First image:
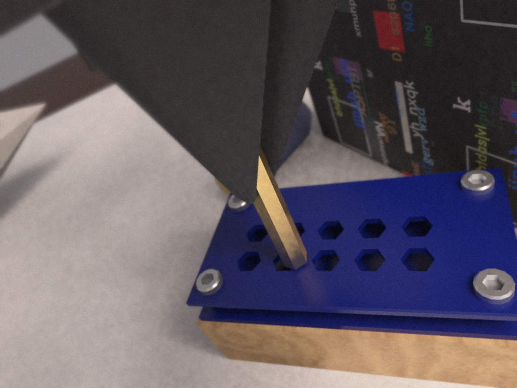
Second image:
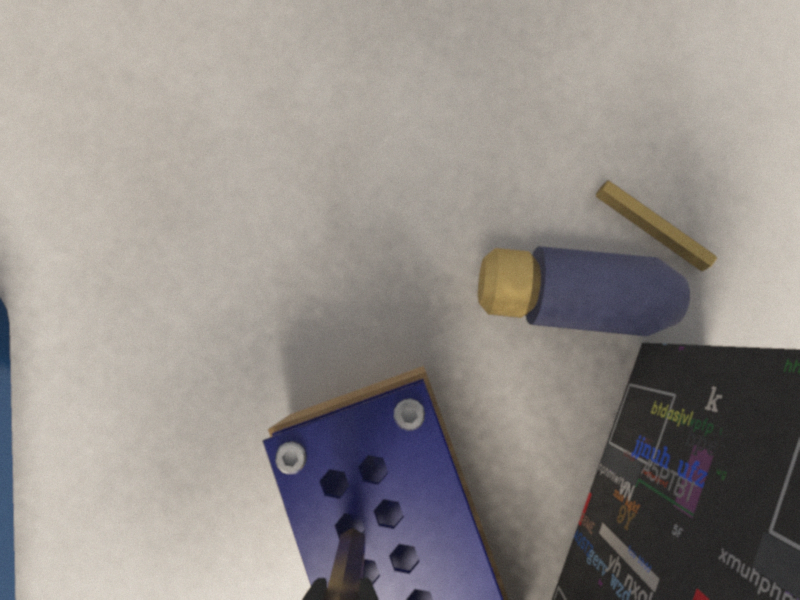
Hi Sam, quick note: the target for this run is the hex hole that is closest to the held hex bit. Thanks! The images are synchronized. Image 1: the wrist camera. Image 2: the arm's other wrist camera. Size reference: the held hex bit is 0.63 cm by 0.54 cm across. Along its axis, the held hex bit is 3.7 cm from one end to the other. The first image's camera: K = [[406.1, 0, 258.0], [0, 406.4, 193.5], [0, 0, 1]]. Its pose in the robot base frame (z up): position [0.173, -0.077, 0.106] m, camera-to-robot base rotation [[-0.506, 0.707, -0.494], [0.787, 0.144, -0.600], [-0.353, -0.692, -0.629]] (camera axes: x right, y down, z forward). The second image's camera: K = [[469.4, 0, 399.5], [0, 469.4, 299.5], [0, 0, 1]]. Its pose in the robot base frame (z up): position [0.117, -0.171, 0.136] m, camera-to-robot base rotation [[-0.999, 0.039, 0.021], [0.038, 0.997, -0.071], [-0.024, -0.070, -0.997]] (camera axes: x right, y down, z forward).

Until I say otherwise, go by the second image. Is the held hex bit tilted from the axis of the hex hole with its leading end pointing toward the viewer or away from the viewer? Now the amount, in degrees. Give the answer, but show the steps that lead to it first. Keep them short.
If it were straight, the held hex bit would be seen about 24° from end-on
It's seen about 22° from end-on
Its tail end leans 24 - 22 = 2° toward the viewer, so its leading end points away from the viewer
Final answer: Away, 2°
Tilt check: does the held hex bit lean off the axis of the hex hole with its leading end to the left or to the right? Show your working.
Leading end at [353, 541]
20 mm back along its center line: [344, 588]
If it were straight, that would be at [339, 592]
The difference has a component of 4.3 px to the right
At about 5.7 px/mm, that's 4.3 / 5.7 = 0.8 mm
Its tail end leans asin(0.8 / 20) = 2° that way, so its leading end points to the left
Final answer: Left
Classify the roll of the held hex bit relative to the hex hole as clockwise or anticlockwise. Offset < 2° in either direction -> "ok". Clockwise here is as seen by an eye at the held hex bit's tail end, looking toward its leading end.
Clockwise
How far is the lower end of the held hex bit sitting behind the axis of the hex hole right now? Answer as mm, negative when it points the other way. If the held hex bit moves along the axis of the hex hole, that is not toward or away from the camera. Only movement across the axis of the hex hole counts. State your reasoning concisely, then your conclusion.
The second image: leading end at [353, 541], hex hole at [349, 528]
The first image: leading end at [296, 260], hex hole at [285, 260]
Let g be the gap along the axis, d the offset away from the second image's camera, and s the offset to the right in the second image
s ≈ 1.6 mm
In the second image it looks 2.3 mm out along the axis: 0.39 g + 0.92 d - 0.02 s = 2.3
In the first image it looks -1.1 mm out along the axis: 0.66 g - 0.71 d + 0.25 s = -1.1
Solving: g = 0.3 mm, d = 2.4 mm
Final answer: +2.4
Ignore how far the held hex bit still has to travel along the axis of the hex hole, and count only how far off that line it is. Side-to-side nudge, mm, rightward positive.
-1.6 mm
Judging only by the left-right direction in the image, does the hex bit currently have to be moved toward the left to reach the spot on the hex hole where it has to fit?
Yes
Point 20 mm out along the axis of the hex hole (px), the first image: [256, 205]
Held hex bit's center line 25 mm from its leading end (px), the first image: [260, 182]
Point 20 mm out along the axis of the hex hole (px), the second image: [334, 575]
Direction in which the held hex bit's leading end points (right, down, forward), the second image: [-0.02, 0.10, 0.99]
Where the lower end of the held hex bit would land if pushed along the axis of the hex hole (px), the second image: [353, 541]
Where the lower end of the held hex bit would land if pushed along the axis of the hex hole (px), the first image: [296, 260]
